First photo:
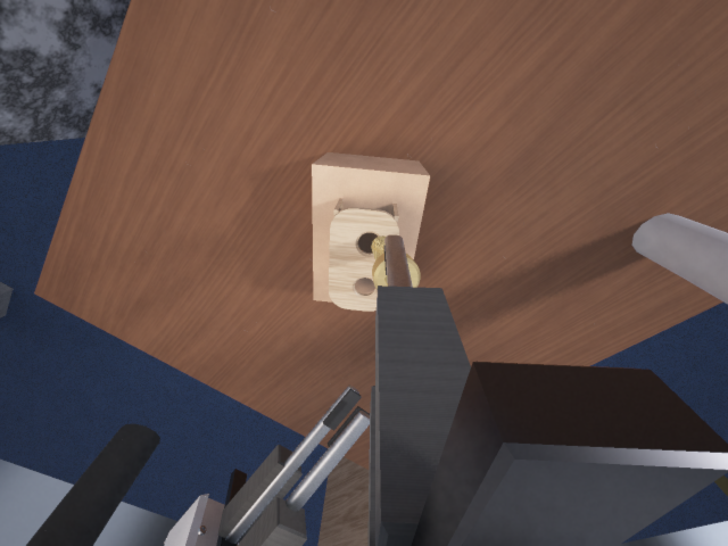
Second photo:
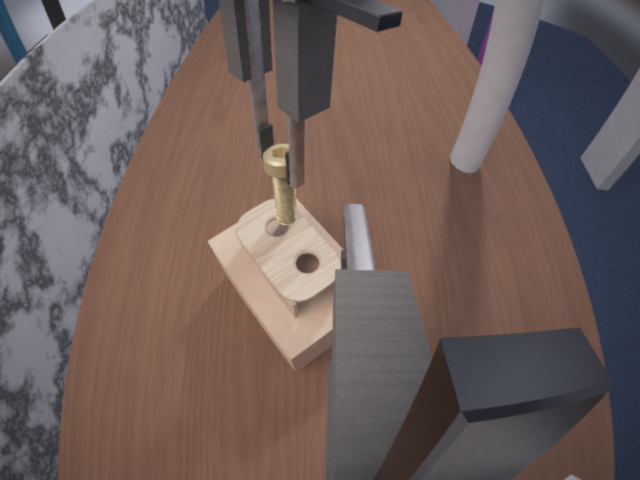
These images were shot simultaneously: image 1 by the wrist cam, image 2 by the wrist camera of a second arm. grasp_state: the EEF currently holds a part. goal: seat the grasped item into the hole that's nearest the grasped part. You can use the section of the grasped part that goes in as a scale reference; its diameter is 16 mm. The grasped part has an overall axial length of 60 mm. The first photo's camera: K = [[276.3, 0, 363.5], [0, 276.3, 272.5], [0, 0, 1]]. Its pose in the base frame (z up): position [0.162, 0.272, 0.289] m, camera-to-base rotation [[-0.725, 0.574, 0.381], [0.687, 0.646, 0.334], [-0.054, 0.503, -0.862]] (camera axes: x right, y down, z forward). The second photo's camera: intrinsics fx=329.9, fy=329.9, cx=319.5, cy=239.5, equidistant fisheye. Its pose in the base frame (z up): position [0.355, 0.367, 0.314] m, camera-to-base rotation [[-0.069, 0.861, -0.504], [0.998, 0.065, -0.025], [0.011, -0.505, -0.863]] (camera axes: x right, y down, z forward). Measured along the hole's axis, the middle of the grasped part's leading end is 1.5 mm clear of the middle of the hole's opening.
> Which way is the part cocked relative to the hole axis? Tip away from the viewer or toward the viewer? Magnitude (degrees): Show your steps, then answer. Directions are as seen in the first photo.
Tip at (382, 245)
10 mm back along its center line: (384, 250)
If it were straight, that would be at (382, 252)
The difference has a component of 1.8 px toward the viewer
At about 1.32 px/mm, that's 1.8 / 1.32 = 1.4 mm
Its back end leans asin(1.4 / 10) = 8° that way, so its tip points away from the viewer
Answer: Away, 8°
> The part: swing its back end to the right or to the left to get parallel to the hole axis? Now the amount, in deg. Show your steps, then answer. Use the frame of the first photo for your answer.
Tip at (382, 245)
10 mm back along its center line: (384, 250)
If it were straight, that would be at (382, 252)
The difference has a component of 1.9 px to the right
At about 1.46 px/mm, that's 1.9 / 1.46 = 1.3 mm
Its back end leans asin(1.3 / 10) = 7° that way, so its tip points to the left
Answer: Left, 7°
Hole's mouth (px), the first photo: (369, 244)
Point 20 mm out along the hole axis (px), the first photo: (368, 256)
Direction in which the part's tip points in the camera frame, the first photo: [-0.08, -0.38, 0.92]
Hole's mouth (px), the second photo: (277, 225)
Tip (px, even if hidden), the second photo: (286, 218)
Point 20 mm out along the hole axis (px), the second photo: (274, 210)
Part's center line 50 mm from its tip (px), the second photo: (282, 164)
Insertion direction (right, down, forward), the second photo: [-0.01, 0.50, 0.86]
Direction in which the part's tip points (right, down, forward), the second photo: [-0.02, 0.66, 0.76]
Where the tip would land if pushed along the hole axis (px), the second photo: (287, 219)
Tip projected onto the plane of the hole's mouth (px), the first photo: (382, 245)
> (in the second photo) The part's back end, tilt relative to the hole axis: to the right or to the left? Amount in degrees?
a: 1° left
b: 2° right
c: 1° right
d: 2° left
b
